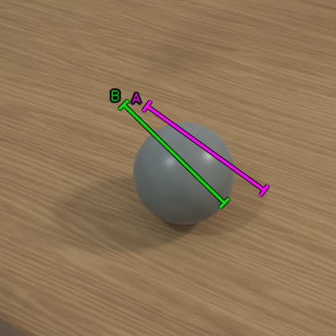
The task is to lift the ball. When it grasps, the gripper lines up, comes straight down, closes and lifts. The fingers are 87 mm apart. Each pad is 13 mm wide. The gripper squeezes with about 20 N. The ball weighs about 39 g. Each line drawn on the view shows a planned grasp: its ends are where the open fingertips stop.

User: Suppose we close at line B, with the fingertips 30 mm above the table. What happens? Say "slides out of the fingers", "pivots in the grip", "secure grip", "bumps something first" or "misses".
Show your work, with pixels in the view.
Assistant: Open fingertips: [123, 104] and [224, 203]
Way in: clear.
The fingers overlap it by 20 mm from their tips.
Width at the pads: 48 mm
Once gripped, the pads press on it about 10° from head-on.
Weight: about 39 g
Center of mass: [183, 173], 1 mm horizontally from the middle of where it's gripped
The pads can hold that.
Answer: secure grip
